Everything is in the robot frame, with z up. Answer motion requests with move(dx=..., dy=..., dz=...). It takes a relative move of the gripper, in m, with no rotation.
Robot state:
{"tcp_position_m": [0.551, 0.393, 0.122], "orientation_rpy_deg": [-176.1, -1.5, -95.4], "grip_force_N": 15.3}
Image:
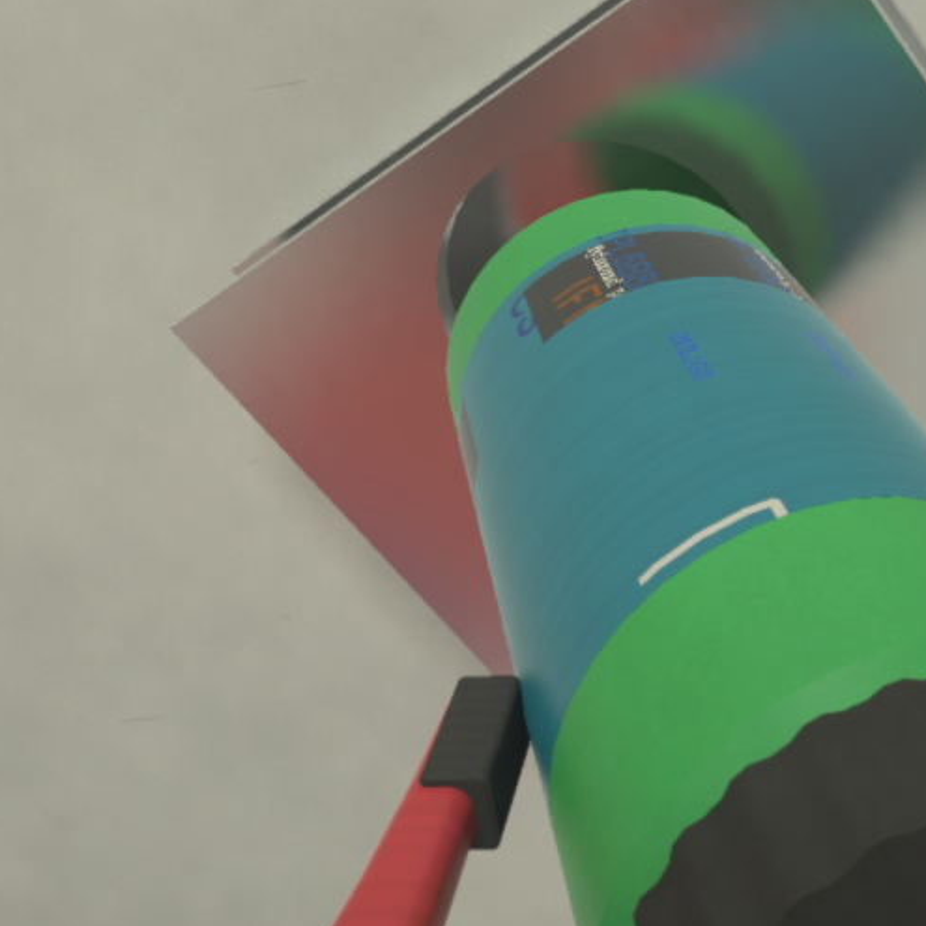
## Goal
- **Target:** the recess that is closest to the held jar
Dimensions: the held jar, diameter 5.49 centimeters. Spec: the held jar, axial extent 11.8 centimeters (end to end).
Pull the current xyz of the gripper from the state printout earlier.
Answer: [0.551, 0.393, 0.122]

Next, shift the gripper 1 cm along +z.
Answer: move(dx=0.000, dy=0.000, dz=0.010)

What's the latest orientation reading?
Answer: [-176.1, -1.5, -95.4]
